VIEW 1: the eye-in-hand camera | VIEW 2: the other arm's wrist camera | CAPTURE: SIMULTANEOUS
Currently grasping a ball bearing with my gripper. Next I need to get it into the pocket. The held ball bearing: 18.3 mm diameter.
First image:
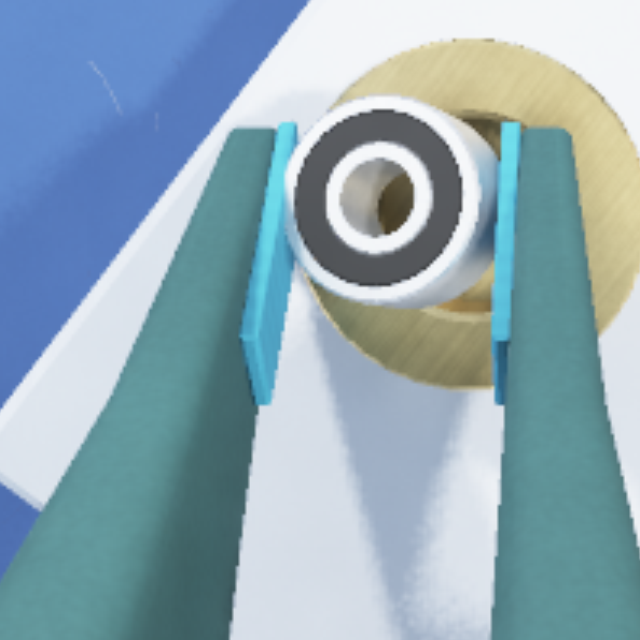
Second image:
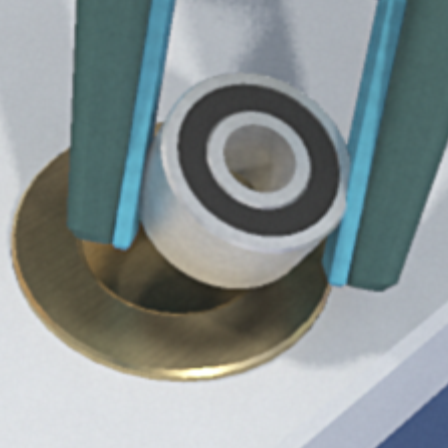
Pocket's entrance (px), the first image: [470, 216]
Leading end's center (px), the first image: [413, 209]
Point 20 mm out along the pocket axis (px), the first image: [455, 240]
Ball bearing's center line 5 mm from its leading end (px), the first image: [393, 202]
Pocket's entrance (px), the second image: [173, 235]
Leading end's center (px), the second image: [226, 200]
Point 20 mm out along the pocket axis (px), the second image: [192, 96]
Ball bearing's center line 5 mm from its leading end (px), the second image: [244, 178]
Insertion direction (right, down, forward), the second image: [-0.02, 0.59, 0.81]
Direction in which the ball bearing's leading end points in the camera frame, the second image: [-0.21, 0.36, 0.91]
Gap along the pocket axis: 8.6 mm
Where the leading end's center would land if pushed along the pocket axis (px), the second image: [215, 254]
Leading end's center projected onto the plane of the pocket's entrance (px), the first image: [421, 200]
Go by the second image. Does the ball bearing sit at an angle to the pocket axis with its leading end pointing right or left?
Left
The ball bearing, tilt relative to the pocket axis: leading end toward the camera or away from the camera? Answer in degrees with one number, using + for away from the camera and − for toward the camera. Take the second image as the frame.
+12
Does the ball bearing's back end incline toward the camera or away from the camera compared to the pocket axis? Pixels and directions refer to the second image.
Toward
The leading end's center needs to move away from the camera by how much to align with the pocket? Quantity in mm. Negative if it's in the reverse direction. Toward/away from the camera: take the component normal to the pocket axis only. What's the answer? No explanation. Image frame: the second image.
+1.6
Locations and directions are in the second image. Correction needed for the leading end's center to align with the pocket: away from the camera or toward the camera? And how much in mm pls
Away, 1.6 mm
